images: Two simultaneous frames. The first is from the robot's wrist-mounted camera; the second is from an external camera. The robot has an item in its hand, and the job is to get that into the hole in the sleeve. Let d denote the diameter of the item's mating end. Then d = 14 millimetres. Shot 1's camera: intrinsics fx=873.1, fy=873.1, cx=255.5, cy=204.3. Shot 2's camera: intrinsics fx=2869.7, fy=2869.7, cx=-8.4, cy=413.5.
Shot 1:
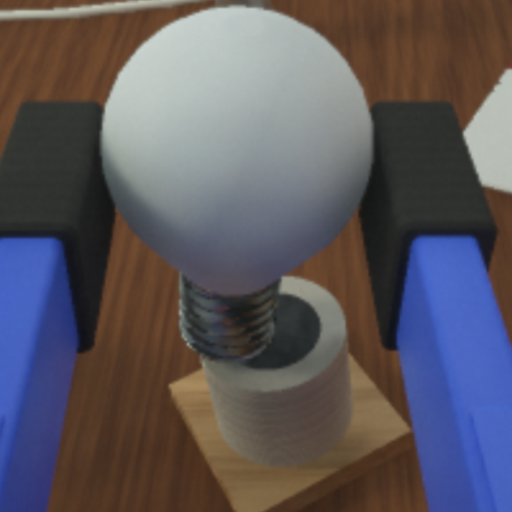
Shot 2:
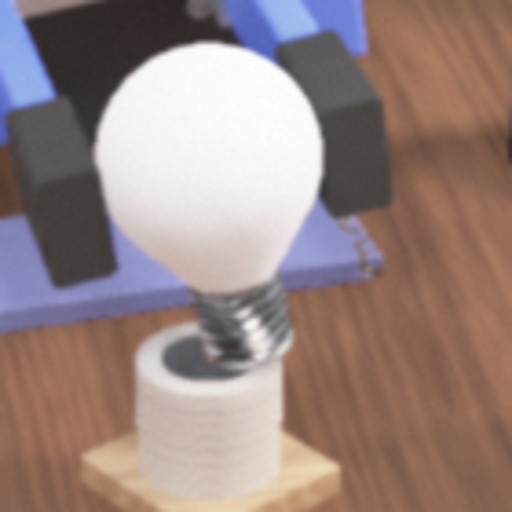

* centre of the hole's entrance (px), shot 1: (270, 329)
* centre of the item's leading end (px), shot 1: (227, 327)
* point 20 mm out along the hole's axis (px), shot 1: (252, 227)
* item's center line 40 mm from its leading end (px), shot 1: (240, 91)
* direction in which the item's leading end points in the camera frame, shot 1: [-0.06, 0.76, 0.65]
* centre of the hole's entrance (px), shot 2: (208, 357)
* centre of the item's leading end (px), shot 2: (248, 345)
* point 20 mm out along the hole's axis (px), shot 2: (208, 239)
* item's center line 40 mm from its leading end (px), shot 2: (198, 112)
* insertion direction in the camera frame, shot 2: [0.04, 0.85, 0.52]
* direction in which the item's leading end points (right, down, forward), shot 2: [0.23, 0.81, 0.54]
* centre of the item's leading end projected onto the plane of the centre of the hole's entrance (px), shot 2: (248, 353)
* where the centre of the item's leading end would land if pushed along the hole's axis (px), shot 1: (228, 333)

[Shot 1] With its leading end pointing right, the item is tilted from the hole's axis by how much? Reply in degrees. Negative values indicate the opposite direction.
-10.7

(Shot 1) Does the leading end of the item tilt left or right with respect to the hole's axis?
left

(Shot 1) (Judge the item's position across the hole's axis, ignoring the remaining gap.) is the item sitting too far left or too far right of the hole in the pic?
too far left

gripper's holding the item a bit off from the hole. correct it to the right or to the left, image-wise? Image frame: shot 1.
to the right

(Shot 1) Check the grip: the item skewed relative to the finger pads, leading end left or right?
left

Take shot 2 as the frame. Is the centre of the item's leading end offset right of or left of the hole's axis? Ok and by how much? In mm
right, 5.9 mm
